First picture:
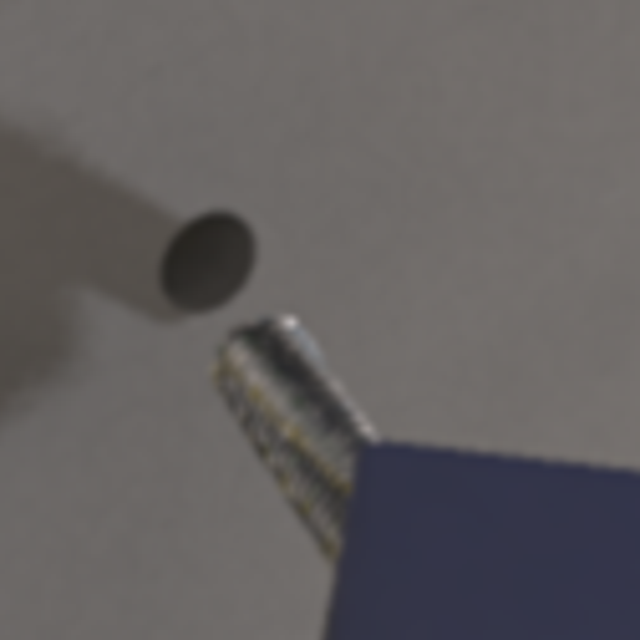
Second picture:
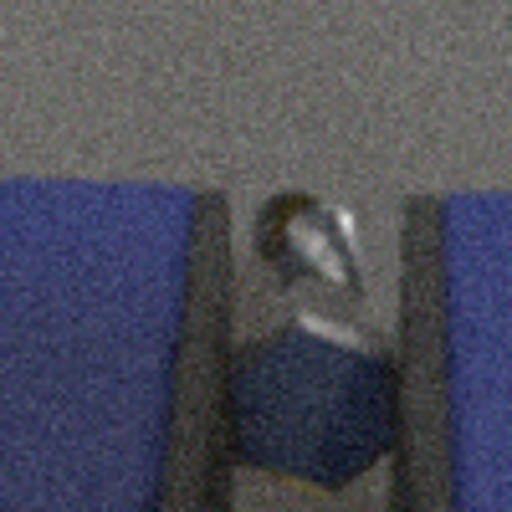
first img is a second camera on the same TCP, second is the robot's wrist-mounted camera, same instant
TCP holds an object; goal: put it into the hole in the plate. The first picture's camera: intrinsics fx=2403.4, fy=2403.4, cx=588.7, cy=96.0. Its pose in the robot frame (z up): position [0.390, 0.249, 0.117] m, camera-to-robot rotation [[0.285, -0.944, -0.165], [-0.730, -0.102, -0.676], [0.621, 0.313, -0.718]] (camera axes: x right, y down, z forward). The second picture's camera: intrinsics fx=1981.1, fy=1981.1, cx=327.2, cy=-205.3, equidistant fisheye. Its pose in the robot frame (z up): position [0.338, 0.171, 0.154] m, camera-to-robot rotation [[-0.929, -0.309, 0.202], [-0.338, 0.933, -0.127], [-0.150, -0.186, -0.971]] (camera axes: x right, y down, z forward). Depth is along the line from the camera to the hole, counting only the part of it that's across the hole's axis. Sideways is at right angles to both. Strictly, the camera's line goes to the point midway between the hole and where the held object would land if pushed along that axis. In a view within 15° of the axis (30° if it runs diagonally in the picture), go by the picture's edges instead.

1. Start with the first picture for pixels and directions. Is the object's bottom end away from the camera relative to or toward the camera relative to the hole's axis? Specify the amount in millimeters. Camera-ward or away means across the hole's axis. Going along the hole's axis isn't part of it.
Away, 1.7 mm
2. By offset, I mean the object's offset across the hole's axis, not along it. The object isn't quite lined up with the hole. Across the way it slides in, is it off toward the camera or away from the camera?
away
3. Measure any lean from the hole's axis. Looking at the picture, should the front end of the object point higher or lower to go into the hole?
lower
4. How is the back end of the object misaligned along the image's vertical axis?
Tilted down
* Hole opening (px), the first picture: [209, 262]
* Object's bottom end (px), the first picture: [256, 355]
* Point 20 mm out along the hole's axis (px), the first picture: [445, 431]
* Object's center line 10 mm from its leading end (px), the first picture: [339, 479]
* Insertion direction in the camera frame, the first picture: [-0.62, -0.31, 0.72]
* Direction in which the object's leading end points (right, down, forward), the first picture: [-0.47, -0.47, 0.74]
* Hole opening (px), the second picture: [292, 232]
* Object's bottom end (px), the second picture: [322, 241]
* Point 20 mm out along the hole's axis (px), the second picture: [232, 242]
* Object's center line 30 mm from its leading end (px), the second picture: [315, 367]
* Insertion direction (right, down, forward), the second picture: [0.15, 0.19, 0.97]
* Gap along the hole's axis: 5.0 mm
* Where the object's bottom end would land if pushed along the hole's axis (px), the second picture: [333, 239]
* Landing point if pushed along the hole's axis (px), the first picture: [203, 315]
